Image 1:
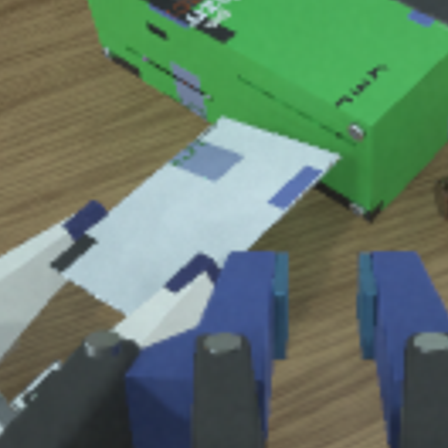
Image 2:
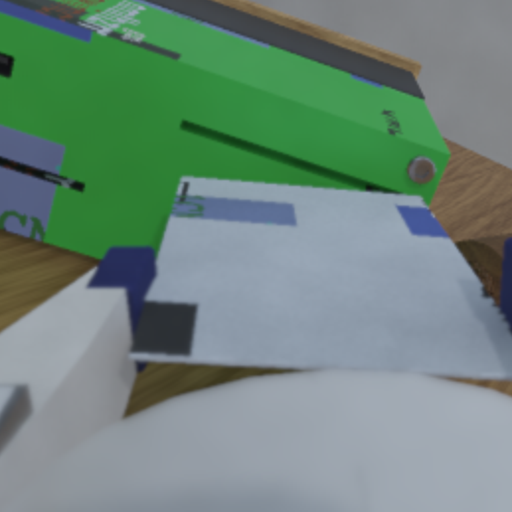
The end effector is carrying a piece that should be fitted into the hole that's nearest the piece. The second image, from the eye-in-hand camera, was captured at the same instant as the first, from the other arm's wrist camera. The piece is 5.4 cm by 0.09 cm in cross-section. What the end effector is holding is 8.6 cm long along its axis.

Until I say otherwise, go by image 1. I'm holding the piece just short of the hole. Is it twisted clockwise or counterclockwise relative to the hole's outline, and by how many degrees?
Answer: Counterclockwise, 13 degrees.
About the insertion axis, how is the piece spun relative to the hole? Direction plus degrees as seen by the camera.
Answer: CCW 13°
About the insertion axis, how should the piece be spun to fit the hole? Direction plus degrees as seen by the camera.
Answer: CW 13°
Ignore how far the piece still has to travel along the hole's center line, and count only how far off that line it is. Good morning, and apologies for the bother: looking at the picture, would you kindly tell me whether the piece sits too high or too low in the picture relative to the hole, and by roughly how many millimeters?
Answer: Too low, by 3.4 mm
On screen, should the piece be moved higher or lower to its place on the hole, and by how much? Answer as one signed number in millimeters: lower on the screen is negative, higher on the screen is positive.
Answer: +3.4 mm
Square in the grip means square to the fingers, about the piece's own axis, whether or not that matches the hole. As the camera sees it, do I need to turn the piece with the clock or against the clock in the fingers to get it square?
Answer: against
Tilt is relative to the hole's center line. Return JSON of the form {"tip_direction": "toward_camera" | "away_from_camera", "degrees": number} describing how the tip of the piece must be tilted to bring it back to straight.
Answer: {"tip_direction": "toward_camera", "degrees": 6}
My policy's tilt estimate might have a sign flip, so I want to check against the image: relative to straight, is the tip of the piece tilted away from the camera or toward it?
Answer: The tip is tilted away from the camera.
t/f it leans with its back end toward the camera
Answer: true
